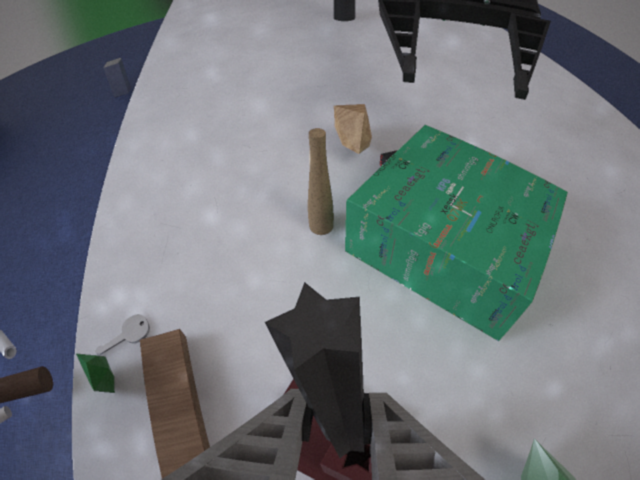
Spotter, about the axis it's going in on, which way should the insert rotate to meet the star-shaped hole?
Clockwise
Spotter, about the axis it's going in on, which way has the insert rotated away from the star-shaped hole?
Counterclockwise
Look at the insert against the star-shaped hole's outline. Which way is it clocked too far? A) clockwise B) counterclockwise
B
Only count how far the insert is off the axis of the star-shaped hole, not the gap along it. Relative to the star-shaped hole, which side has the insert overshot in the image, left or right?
Left
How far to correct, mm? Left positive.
-5.4 mm
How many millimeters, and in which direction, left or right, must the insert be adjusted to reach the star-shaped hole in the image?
5.4 mm, right
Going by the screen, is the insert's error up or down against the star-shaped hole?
The error is up on the screen.
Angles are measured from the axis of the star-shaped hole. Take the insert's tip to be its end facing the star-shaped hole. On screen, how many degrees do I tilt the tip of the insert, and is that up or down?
2°, up
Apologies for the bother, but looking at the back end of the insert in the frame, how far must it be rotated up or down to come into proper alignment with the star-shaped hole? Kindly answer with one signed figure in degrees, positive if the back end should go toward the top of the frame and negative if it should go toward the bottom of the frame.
-2°
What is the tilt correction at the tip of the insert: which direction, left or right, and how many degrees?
Left, 5°
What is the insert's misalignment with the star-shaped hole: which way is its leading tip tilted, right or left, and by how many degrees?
Right, 5 degrees
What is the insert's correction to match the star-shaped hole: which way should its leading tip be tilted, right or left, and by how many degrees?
Left, 5 degrees
